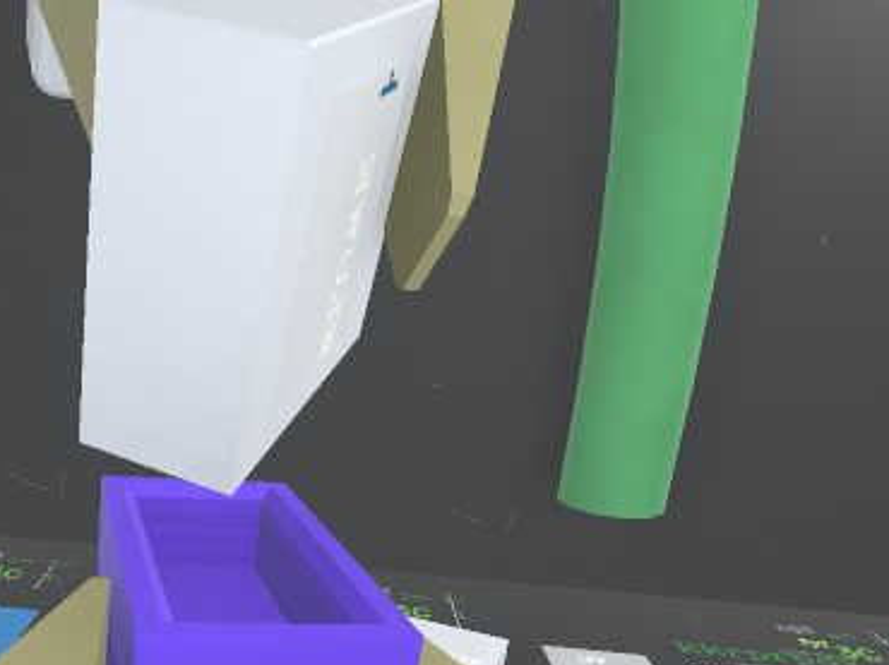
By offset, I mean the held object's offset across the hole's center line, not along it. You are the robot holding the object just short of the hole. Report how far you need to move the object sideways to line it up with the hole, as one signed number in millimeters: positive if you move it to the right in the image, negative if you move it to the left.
+0.8 mm

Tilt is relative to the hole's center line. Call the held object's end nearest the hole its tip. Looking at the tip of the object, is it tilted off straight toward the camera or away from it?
Away

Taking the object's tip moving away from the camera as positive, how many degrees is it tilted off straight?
19°

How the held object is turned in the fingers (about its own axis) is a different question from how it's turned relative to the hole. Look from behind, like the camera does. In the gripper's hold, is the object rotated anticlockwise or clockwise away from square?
It's rotated clockwise by 31 degrees.

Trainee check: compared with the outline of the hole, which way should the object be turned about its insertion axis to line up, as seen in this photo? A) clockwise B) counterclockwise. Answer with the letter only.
B

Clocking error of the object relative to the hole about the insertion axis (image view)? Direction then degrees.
CW 31 deg

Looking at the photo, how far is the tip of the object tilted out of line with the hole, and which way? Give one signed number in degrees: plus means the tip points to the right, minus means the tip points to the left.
-4°

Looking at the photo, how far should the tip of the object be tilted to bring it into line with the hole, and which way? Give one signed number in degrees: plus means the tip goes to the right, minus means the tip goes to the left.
4°

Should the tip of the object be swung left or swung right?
It should be swung right.

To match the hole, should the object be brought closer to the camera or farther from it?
Closer

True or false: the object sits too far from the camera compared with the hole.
True

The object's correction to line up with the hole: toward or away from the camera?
Toward
